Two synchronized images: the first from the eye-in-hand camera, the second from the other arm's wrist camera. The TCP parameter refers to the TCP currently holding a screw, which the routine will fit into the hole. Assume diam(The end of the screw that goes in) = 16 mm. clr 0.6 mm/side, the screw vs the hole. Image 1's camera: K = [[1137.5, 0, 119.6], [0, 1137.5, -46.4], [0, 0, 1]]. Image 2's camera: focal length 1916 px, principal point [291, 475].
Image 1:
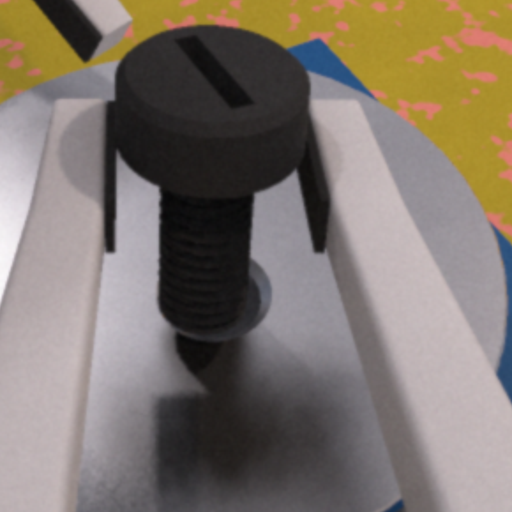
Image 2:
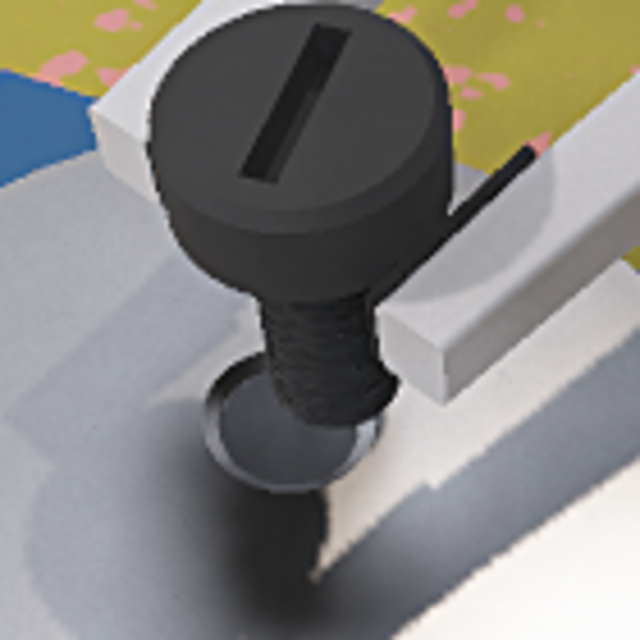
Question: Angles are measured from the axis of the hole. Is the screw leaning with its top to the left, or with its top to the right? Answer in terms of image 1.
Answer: Top to the right
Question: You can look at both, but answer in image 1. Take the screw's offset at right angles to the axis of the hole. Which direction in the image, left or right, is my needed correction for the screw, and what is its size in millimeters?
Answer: Right, 2.1 mm
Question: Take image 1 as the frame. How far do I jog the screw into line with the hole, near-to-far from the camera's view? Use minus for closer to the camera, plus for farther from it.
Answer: +6.2 mm
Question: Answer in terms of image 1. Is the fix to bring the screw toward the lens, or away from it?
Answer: Away from the lens, 6.2 mm.
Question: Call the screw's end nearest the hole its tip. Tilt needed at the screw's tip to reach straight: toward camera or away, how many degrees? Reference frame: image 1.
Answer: Away, 6°
